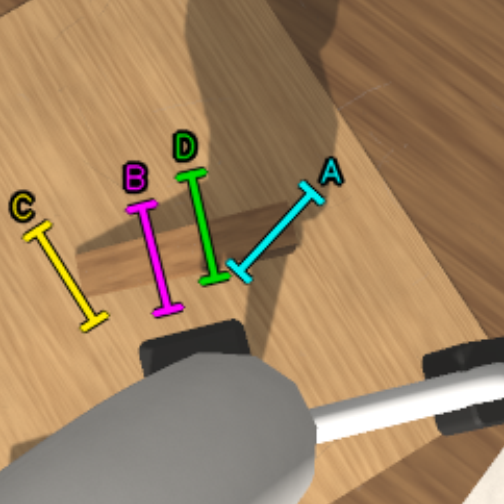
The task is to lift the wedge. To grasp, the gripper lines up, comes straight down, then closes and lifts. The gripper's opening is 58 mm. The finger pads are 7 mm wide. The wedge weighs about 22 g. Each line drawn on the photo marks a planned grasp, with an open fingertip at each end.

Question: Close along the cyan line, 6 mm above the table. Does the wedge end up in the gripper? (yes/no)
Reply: no
